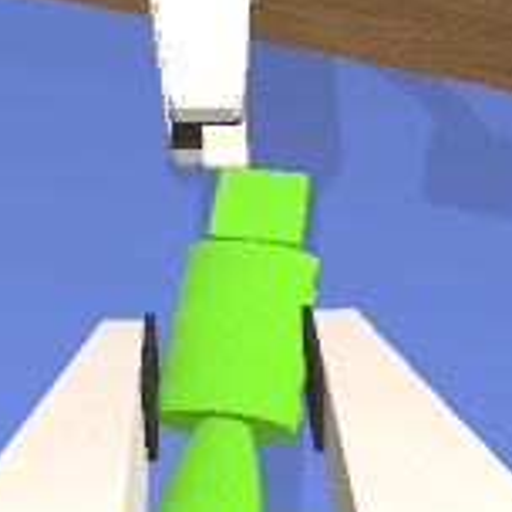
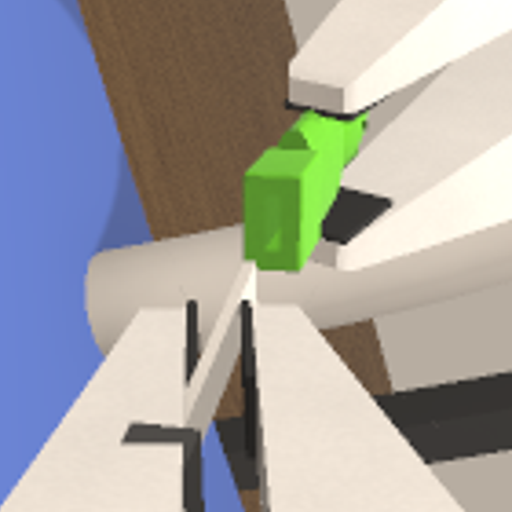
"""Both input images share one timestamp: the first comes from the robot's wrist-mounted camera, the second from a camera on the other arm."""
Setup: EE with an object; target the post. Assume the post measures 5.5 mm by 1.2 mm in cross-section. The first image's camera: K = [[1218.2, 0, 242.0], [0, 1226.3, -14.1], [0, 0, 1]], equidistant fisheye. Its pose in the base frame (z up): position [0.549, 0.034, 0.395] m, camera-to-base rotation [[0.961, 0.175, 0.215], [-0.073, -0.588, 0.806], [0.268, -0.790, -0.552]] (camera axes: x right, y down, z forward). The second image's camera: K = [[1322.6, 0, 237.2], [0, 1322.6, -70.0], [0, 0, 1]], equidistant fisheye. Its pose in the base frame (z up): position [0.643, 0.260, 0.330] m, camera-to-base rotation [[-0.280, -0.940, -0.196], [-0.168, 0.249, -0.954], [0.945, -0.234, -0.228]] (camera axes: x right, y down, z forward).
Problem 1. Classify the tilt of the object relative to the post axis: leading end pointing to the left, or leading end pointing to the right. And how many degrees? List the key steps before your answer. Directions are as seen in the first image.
Leading end at (264, 187)
30 mm back along its center line: (231, 380)
If it were straight, that would be at (281, 384)
The difference has a component of 49.1 px to the left
At about 9.61 px/mm, that's 49.1 / 9.61 = 5.1 mm
Its tail end leans asin(5.1 / 30) = 10° that way, so its leading end points to the right
Answer: Right, 10°
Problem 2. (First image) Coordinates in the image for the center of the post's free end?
(226, 166)
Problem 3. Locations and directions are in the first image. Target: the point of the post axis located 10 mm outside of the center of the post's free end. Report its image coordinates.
(229, 222)
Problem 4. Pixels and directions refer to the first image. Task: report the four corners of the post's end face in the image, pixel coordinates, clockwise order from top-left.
(204, 163), (248, 162), (248, 169), (204, 170)
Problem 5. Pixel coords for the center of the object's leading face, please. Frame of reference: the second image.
(272, 223)
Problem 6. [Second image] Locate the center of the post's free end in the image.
(251, 283)
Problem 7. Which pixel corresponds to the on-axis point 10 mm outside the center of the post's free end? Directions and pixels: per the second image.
(269, 241)
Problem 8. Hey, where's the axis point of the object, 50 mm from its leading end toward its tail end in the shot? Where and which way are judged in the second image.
(340, 128)
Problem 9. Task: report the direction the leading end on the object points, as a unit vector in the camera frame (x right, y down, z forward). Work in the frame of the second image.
[-0.22, 0.05, -0.97]
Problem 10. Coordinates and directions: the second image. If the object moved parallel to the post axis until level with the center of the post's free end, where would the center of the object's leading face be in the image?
(262, 246)
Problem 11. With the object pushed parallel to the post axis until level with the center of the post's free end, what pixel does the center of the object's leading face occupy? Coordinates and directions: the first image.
(261, 158)
